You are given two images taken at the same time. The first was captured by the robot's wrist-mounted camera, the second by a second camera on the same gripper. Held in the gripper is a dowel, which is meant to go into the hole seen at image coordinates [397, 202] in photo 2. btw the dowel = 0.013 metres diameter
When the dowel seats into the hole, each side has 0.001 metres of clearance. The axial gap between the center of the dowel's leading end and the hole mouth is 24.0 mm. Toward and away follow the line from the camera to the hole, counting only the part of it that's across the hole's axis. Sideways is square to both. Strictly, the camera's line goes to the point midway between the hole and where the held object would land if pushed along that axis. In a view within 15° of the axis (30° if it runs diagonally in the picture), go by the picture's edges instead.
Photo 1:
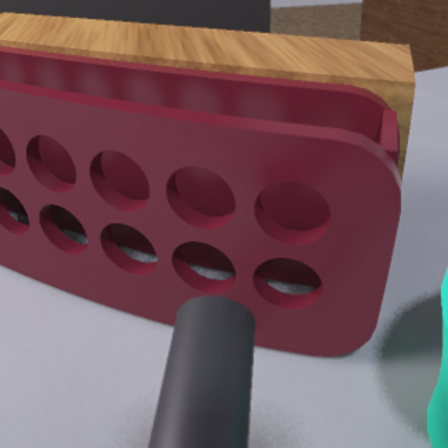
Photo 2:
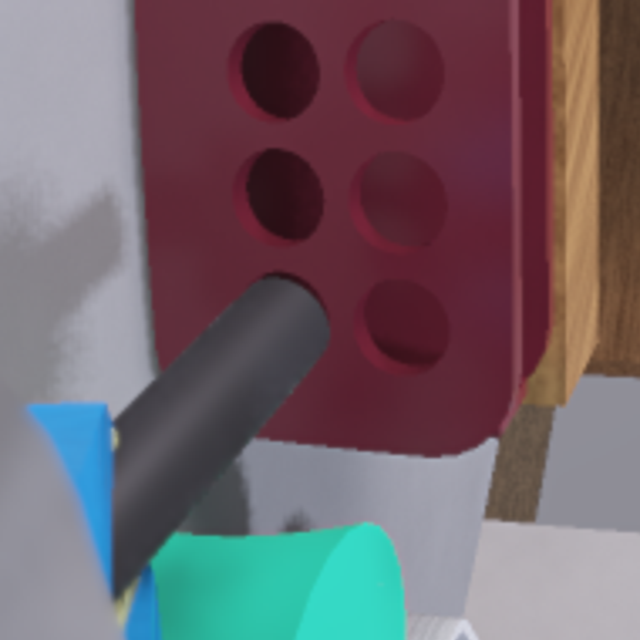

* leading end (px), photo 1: (216, 320)
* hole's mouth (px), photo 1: (199, 198)
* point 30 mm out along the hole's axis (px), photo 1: (131, 294)
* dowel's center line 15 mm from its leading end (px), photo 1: (205, 395)
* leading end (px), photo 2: (284, 322)
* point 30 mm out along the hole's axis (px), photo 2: (319, 250)
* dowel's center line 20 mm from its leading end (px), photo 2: (209, 403)
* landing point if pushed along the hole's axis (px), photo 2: (348, 276)
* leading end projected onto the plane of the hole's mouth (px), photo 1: (254, 239)
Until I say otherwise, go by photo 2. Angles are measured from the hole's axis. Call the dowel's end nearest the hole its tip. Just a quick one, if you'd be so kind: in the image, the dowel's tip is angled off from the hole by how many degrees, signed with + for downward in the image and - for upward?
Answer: -13°
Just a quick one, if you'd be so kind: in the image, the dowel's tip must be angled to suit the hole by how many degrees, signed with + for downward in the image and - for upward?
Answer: +13°
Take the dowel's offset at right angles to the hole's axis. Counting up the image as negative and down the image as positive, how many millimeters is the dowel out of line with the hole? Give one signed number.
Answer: +11.6 mm
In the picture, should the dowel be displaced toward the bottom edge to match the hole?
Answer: No
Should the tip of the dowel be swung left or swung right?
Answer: It should be swung left.
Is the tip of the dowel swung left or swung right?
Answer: It's swung right.
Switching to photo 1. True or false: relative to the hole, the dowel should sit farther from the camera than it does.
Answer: False
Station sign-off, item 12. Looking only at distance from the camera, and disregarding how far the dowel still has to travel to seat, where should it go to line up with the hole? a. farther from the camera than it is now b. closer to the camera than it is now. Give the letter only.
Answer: b
